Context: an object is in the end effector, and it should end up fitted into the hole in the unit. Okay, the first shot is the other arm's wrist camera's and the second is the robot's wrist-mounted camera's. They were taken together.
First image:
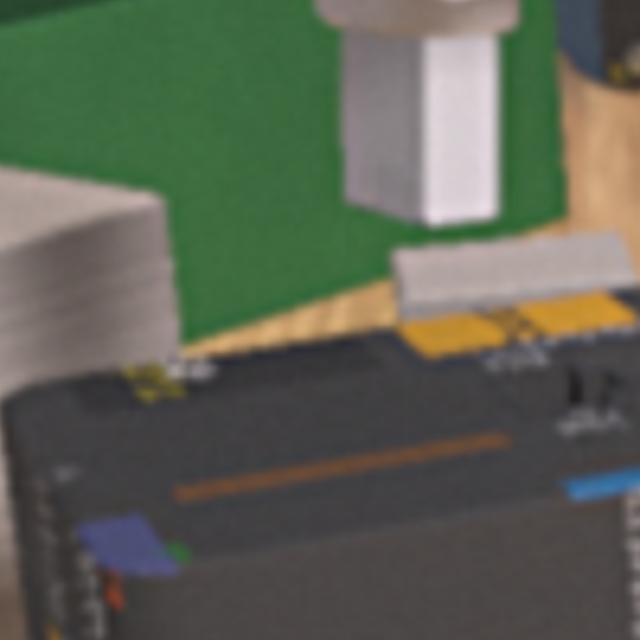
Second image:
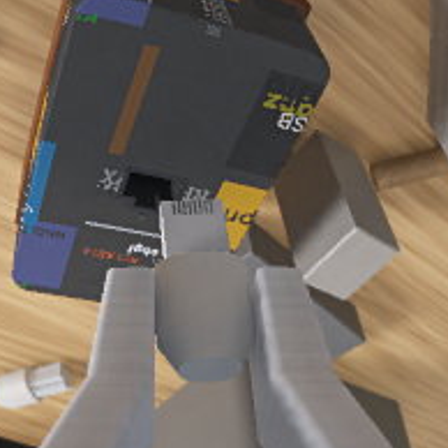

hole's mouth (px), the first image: (550, 388)
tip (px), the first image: (420, 210)
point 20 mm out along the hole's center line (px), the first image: (531, 148)
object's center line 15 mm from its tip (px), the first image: (418, 22)
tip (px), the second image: (190, 210)
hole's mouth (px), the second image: (152, 188)
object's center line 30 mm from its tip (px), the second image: (207, 344)
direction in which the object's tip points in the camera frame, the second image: [-0.04, -0.85, 0.52]
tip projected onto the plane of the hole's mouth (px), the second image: (183, 163)
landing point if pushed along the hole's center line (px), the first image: (437, 391)
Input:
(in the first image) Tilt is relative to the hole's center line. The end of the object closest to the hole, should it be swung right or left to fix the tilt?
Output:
It should be swung right.
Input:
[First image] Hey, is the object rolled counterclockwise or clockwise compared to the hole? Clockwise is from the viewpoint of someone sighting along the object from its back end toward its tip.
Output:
counterclockwise
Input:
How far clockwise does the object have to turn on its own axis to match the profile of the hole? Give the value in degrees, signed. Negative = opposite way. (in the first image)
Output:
18
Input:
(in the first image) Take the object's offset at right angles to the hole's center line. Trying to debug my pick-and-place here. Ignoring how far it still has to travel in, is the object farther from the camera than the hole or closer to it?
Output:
Farther
